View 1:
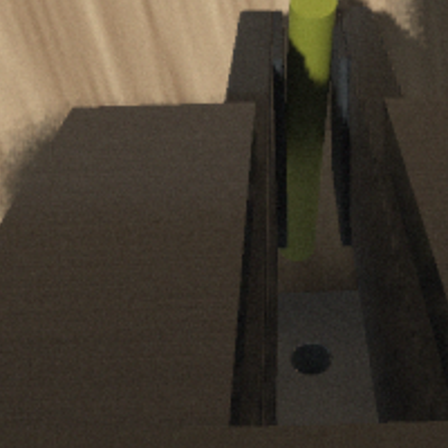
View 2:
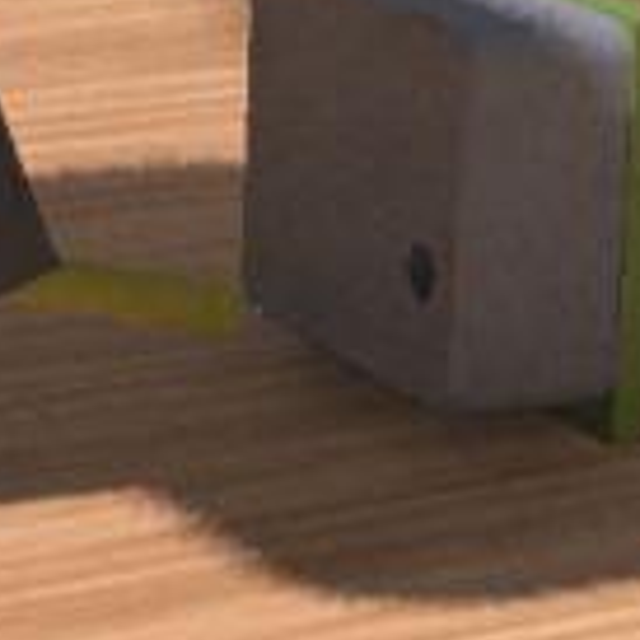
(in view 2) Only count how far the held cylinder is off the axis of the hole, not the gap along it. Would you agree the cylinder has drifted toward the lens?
Yes
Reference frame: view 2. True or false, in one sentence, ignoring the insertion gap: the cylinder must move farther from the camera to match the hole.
True, it must move farther from the camera.
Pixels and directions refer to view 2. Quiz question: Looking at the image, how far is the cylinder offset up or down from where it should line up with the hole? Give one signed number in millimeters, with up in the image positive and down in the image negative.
-2.2 mm
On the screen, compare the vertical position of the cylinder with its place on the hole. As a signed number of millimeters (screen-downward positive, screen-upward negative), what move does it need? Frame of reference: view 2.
-2.2 mm
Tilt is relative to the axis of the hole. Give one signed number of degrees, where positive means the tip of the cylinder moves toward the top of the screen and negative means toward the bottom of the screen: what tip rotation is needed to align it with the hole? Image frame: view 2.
13
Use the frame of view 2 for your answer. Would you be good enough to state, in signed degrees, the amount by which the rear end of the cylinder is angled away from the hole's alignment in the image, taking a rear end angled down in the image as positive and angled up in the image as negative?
-13°
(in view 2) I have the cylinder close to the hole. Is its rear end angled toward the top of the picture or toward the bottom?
Top
